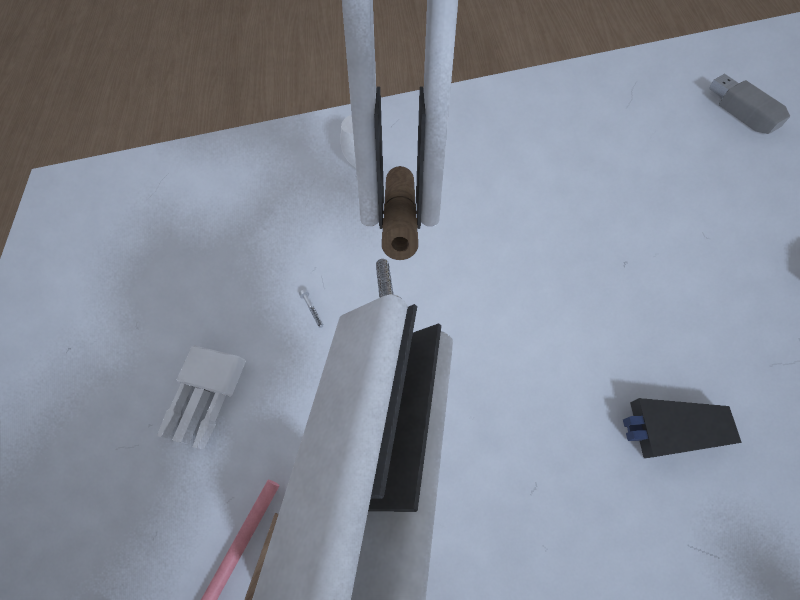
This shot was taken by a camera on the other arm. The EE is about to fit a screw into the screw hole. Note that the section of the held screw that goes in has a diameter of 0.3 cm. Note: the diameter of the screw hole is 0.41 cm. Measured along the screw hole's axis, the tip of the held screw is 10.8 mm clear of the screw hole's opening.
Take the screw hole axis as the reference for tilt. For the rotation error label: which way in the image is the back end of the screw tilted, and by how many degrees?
Right, 6°
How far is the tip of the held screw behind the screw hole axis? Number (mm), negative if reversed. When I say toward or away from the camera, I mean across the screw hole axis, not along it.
-1.2
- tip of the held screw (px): [382, 263]
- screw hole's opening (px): [399, 244]
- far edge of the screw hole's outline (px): [399, 251]
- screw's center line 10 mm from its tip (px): [385, 291]
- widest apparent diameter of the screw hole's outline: 17 px
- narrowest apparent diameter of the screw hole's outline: 14 px
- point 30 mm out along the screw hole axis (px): [399, 326]
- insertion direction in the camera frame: [0.00, -0.61, 0.79]
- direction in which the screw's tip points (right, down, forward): [-0.11, -0.62, 0.77]
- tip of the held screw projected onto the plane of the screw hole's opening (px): [383, 239]
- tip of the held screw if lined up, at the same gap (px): [399, 268]
